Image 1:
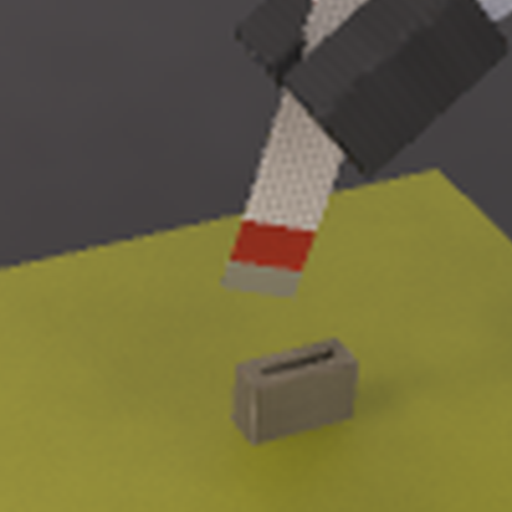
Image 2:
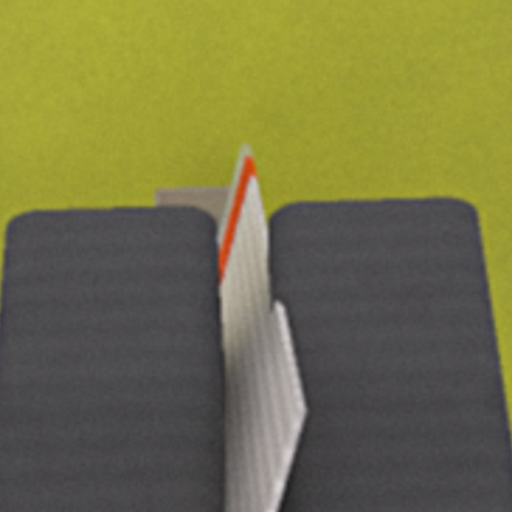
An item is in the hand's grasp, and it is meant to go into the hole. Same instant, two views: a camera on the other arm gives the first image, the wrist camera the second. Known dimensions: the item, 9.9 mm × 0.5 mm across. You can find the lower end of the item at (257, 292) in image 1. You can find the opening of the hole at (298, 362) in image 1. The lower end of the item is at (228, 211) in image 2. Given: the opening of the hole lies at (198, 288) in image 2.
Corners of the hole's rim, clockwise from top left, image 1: (259, 368), (330, 349), (336, 355), (264, 374)
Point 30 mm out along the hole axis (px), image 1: (318, 171)
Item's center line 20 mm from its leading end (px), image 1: (303, 155)
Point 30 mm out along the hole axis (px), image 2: (183, 309)
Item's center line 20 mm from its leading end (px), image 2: (239, 299)
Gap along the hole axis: 11.3 mm
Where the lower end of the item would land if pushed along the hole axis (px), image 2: (229, 213)
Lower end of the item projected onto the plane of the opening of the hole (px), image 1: (251, 360)

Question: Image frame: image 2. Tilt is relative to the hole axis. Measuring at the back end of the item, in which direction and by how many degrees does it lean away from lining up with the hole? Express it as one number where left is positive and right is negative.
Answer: -2°

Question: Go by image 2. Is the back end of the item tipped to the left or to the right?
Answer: right

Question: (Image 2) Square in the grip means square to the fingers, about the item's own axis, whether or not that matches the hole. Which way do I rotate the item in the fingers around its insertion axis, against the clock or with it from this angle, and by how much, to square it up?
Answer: Against the clock, 16°

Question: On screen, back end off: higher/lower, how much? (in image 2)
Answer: Lower, 15°

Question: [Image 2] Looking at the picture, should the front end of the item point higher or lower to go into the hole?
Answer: lower

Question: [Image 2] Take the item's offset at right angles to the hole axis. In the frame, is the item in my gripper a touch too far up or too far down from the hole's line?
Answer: up

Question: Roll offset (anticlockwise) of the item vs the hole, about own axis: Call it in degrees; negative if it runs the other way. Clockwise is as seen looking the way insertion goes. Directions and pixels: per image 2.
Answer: -16

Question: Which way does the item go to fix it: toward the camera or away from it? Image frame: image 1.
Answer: Away from the camera, 0.7 mm.
